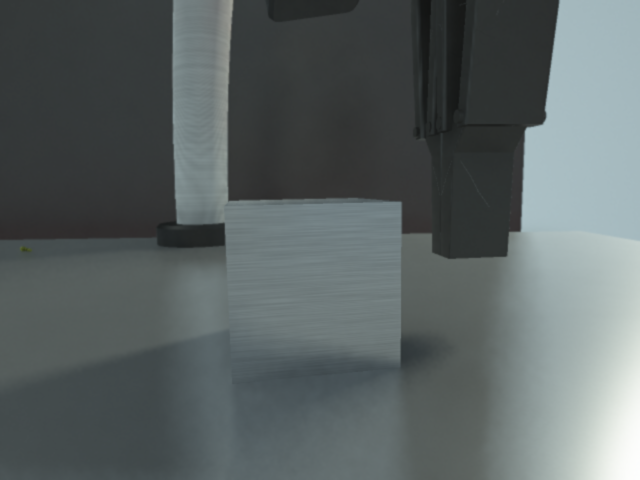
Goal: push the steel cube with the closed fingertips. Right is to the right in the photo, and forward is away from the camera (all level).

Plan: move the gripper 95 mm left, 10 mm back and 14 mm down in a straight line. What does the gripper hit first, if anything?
The steel cube
